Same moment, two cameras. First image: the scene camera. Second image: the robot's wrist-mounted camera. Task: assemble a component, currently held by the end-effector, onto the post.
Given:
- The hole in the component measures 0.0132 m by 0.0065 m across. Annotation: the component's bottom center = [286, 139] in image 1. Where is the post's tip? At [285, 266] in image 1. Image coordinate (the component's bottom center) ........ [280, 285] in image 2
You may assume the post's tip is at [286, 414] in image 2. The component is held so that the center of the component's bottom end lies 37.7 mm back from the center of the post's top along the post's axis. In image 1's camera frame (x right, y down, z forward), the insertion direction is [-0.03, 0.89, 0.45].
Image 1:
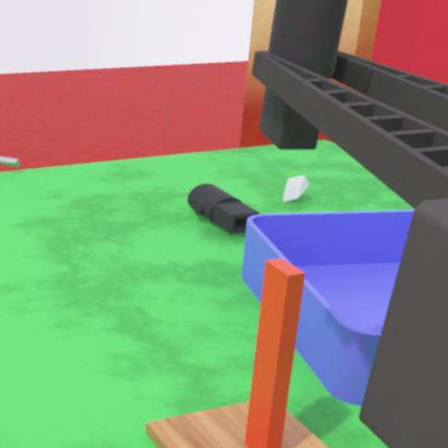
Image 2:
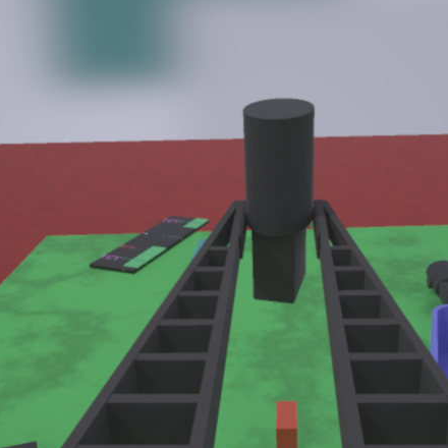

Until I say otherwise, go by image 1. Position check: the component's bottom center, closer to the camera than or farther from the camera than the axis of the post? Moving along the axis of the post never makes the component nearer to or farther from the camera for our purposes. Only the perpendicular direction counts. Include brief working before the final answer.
Image 1: bottom at [286, 139], post at [285, 266]
Image 2: bottom at [280, 285], post at [286, 414]
Let g be the gap along the axis, d the offset away from image 1's camera, and s the offset to the right in image 1
s ≈ -4.1 mm
In image 1 it looks 36.5 mm out along the axis: 0.93 g + 0.36 d = 36.5
In image 2 it looks -1.3 mm across the axis (right is positive): 0.57 d + 0.82 s = -1.3
Solving: g = 37.8 mm, d = 3.6 mm
Final answer: farther

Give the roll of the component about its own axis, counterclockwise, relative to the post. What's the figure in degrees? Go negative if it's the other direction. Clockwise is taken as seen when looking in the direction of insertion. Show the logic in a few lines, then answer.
Across its bottom, its midline runs from [267, 139] to [305, 139]
Matched to the post, that would run from [269, 140] to [303, 138]
So it's rolled about 12° clockwise
Final answer: -12

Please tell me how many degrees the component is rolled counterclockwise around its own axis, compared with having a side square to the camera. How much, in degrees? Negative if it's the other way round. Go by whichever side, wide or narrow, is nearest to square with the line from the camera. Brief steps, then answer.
Across its bottom, its midline runs from [267, 139] to [305, 139]
Square to the camera, that would run from [266, 136] to [306, 142]
So it's rolled about 23° counterclockwise
Final answer: +23

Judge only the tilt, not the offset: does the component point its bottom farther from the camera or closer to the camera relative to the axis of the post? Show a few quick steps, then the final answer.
If it were straight, the component would be seen about 77° from end-on
It's seen about 73° from end-on
Its upper end leans 77 - 73 = 4° closer to the camera, so its bottom points farther from the camera
Final answer: farther

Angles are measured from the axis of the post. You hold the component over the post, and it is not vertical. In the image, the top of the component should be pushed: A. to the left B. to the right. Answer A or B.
A

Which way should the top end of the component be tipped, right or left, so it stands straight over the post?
It should be tipped left.

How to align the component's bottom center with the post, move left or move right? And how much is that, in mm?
4.1 mm right

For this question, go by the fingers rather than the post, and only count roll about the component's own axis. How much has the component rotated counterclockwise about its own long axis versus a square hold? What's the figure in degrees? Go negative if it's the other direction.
-12

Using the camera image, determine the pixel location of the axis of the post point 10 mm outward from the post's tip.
[289, 235]

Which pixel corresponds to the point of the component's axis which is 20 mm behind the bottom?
[299, 69]

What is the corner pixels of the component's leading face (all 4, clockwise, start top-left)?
[257, 128], [294, 129], [316, 150], [278, 149]

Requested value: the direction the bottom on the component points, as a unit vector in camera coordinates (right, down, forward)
[-0.07, 0.85, 0.52]

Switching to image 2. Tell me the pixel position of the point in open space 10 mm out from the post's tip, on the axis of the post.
[286, 383]

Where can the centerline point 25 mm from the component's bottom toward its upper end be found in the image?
[279, 202]

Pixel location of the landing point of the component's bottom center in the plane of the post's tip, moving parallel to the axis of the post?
[282, 402]

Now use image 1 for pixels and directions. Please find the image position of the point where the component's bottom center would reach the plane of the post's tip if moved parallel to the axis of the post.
[272, 260]

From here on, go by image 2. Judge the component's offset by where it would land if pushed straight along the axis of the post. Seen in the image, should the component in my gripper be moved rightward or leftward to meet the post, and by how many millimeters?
Rightward, 1.2 mm

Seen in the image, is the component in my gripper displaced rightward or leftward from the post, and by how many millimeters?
Leftward, 1.2 mm
